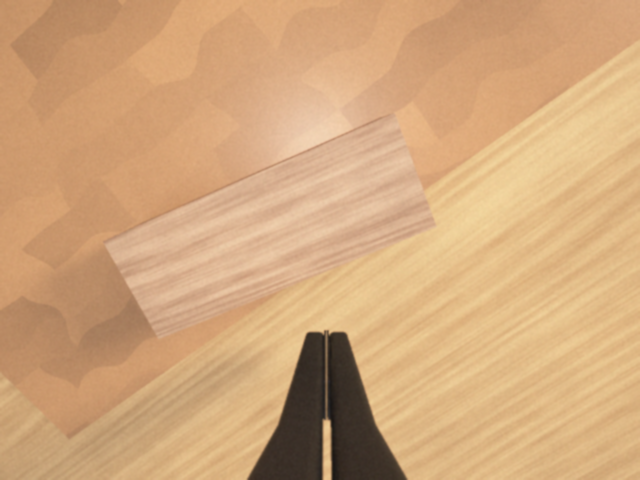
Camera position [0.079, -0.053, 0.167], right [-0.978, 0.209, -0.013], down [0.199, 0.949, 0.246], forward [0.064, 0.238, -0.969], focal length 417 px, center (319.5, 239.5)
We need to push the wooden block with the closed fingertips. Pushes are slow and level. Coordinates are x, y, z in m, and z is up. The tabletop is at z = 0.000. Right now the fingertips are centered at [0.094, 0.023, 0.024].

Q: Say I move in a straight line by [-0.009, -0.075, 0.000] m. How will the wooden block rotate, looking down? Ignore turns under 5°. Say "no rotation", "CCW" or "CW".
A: CCW

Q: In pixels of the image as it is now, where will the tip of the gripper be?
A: [307, 141]

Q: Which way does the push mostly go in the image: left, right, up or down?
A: up

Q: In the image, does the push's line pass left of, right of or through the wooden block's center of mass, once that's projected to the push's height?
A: Right of it

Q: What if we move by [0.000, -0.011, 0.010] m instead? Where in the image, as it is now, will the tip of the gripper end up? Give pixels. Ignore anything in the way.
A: [320, 331]

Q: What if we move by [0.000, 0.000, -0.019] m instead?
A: [326, 324]

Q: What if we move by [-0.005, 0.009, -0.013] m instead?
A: [342, 348]

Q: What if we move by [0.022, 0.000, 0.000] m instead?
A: [270, 356]

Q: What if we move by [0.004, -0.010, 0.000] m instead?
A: [311, 325]
